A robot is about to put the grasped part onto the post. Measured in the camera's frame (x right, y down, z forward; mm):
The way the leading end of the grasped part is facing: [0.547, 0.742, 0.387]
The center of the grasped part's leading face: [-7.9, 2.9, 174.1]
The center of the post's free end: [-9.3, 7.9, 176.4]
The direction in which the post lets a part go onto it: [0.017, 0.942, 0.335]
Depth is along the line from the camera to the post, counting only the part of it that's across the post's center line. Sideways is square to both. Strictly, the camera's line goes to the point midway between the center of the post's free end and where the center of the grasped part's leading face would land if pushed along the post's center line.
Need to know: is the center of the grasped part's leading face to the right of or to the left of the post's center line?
Right

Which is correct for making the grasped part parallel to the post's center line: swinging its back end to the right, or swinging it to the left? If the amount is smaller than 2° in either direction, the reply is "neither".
Right

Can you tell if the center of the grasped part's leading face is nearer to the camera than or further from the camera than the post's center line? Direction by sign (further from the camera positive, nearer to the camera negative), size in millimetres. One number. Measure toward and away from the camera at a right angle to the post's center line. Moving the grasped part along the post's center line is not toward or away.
-0.6

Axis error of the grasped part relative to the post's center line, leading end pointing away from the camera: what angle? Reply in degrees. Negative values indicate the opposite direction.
6
